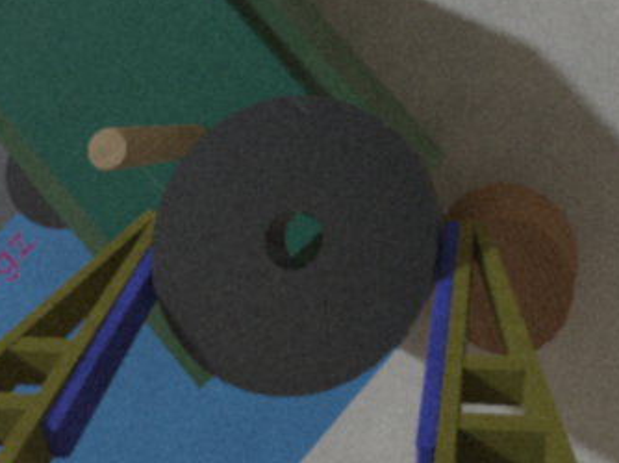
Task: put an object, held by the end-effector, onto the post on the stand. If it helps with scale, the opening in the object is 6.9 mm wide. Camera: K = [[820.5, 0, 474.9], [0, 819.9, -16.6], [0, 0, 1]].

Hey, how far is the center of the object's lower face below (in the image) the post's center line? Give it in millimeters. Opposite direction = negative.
19.3
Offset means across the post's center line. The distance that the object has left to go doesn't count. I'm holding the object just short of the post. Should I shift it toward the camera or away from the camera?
I should shift it away from the camera.
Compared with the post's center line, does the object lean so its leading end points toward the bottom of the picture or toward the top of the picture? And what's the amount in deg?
7° down
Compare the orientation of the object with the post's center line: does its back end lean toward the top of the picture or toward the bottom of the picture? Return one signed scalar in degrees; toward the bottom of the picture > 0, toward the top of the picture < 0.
-7
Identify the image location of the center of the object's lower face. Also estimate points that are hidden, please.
(311, 236)
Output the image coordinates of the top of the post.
(108, 149)
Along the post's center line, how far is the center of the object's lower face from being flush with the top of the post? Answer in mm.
18.5 mm
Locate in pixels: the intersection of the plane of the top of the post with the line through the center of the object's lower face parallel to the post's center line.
(336, 218)
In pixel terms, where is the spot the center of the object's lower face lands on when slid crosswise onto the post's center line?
(44, 156)
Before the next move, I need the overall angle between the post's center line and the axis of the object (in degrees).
7
